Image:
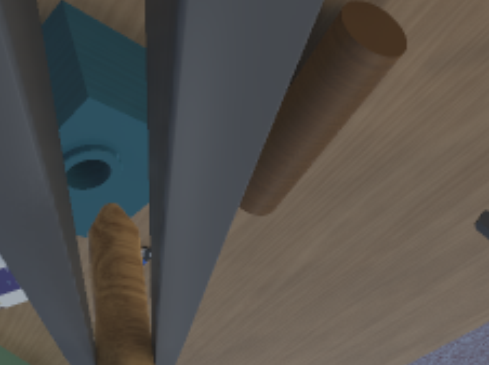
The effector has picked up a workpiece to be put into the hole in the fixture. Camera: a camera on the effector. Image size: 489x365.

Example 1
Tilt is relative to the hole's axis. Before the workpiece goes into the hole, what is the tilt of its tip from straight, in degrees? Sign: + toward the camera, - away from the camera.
-4°
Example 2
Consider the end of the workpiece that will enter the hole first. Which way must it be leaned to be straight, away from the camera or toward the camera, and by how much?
Toward the camera, 4°
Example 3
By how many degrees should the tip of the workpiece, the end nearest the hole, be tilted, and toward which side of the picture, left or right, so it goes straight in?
8° to the left
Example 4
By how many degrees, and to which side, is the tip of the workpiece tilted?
8° to the right
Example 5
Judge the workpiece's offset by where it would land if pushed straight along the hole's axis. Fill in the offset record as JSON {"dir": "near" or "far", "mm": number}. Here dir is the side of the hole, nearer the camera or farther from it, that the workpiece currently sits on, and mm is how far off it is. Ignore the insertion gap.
{"dir": "near", "mm": 22.1}
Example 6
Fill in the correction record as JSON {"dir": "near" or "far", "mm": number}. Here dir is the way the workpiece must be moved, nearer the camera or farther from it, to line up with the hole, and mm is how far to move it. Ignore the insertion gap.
{"dir": "far", "mm": 22.1}
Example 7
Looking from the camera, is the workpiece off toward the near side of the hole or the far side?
Near side
